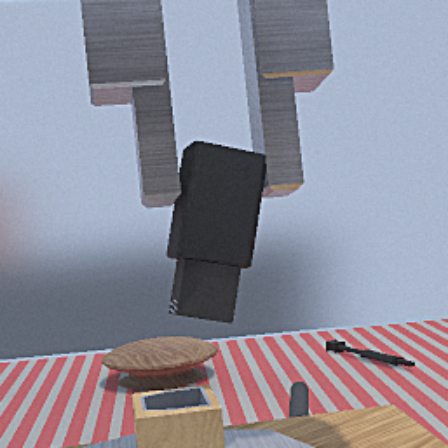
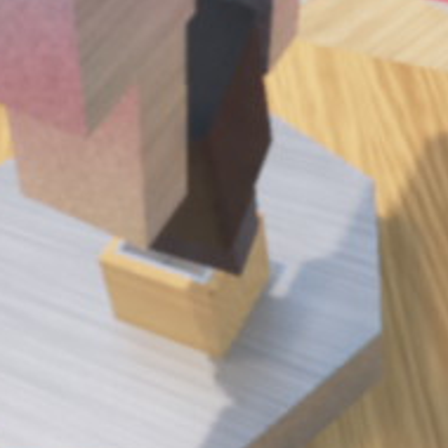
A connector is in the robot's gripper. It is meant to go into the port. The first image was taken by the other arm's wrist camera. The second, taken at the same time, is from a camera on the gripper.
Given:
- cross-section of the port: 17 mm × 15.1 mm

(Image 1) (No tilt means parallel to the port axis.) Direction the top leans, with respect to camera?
Away from the camera.

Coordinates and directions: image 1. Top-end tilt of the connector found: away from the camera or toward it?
The top end is tilted 9° away from the camera.

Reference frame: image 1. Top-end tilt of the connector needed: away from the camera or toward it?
The top end needs tilting 9° toward the camera.

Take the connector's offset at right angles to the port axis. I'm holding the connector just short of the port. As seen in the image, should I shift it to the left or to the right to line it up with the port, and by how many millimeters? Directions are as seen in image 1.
To the left, 8.3 mm

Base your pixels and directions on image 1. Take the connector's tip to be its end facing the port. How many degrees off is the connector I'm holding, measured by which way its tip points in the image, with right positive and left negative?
-14°

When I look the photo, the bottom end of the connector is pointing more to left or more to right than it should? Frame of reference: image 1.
left

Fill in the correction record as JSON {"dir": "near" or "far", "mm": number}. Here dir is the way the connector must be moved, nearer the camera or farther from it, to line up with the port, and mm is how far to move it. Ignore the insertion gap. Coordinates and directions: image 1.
{"dir": "near", "mm": 13.7}
